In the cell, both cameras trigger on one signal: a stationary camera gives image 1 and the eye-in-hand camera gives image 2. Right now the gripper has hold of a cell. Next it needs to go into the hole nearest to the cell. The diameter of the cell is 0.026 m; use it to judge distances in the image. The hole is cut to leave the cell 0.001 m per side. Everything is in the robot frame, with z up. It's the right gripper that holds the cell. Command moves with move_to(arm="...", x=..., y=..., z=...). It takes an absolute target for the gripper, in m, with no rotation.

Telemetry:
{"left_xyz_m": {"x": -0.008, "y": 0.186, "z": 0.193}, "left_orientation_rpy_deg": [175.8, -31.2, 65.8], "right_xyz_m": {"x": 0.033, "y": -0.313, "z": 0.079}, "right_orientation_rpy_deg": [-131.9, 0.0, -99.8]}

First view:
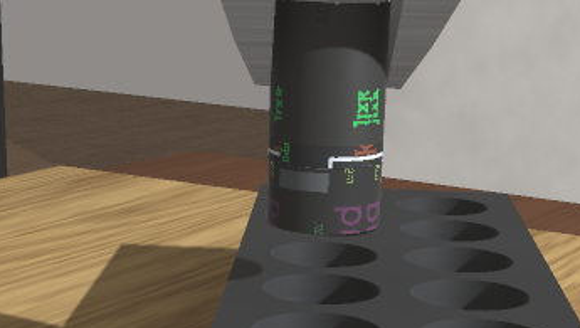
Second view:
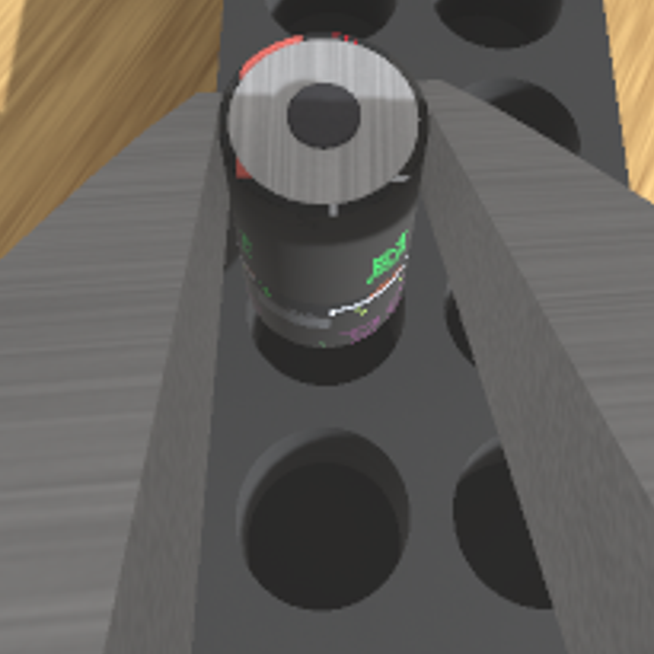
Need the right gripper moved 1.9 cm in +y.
move_to(arm="right", x=0.033, y=-0.294, z=0.079)
